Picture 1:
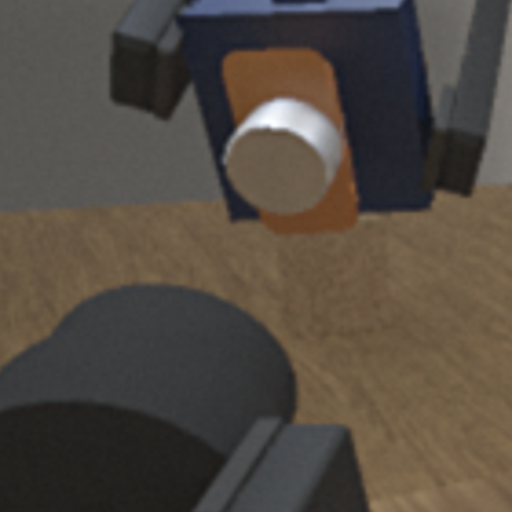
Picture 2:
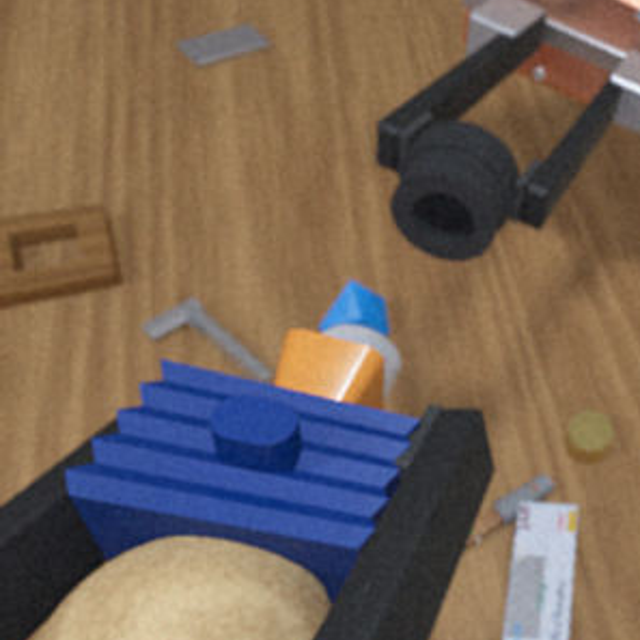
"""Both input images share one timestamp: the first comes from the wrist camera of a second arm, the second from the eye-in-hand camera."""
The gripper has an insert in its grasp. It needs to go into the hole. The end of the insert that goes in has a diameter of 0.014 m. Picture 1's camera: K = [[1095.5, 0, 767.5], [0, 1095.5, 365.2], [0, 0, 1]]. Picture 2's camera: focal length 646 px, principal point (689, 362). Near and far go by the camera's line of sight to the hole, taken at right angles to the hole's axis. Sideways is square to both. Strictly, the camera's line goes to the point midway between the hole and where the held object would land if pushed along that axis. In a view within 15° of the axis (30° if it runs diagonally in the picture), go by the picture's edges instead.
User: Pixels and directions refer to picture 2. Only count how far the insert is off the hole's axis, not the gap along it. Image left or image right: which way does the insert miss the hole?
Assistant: Image left
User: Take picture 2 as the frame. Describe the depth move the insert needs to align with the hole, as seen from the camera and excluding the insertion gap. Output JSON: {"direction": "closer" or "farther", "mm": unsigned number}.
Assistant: {"direction": "farther", "mm": 3.8}
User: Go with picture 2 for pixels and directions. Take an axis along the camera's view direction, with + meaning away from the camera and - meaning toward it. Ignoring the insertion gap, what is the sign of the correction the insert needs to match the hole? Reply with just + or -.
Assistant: +
